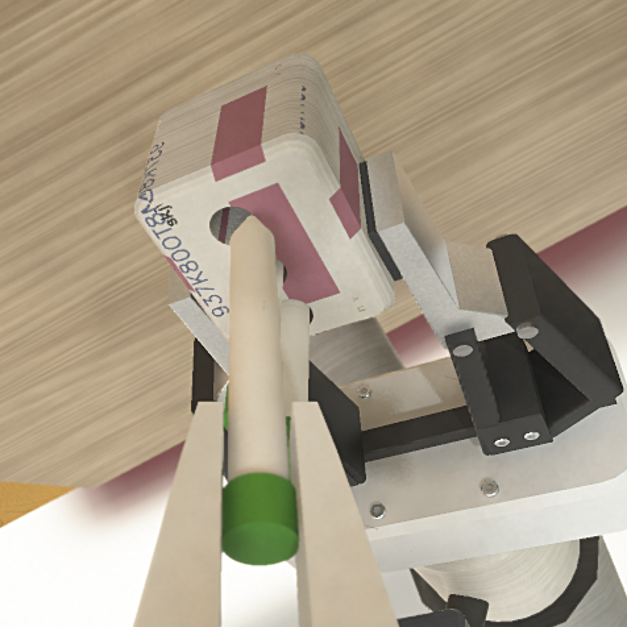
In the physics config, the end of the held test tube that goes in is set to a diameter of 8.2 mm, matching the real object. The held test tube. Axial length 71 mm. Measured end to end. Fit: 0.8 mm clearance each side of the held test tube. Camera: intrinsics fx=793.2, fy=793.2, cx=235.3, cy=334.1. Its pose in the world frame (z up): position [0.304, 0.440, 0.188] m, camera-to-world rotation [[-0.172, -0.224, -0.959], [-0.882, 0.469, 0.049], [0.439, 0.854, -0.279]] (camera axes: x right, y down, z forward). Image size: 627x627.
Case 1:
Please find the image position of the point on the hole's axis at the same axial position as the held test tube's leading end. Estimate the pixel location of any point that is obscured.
(232, 238)
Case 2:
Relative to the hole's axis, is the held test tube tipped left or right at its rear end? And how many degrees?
4° right
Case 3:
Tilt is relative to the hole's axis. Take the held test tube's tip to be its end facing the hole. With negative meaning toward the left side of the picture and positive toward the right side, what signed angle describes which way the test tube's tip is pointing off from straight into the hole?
-4°
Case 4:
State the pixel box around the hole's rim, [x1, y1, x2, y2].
[209, 206, 258, 246]
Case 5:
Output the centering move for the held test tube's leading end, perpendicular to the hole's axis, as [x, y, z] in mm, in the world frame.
[-3.3, 4.8, 0.0]
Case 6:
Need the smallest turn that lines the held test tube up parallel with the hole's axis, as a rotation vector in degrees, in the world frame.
[-4, -1, 3]
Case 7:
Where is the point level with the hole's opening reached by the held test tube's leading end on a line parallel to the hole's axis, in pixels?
(252, 208)
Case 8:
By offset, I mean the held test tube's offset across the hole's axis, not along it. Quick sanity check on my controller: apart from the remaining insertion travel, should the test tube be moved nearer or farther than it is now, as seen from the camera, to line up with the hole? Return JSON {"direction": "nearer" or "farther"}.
{"direction": "farther"}
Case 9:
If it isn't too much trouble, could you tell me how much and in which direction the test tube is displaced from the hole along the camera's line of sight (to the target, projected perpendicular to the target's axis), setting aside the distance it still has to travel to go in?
4.9 mm toward the camera
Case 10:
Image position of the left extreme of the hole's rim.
(209, 223)
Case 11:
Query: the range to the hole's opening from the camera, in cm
15.8 cm
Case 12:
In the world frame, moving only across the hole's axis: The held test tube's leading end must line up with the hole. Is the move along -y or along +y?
+y
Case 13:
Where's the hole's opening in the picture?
(233, 226)
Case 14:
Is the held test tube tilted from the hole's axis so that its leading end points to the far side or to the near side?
far side
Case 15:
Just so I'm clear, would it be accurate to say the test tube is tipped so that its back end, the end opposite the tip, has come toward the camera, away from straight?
Yes
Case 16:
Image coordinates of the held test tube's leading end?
(251, 220)
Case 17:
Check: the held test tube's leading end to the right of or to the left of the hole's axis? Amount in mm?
3.3 mm right
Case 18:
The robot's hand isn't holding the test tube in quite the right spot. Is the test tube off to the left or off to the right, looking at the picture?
It's off to the right.
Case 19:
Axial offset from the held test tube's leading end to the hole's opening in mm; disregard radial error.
3.6 mm
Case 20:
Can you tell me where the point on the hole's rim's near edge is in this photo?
(236, 206)
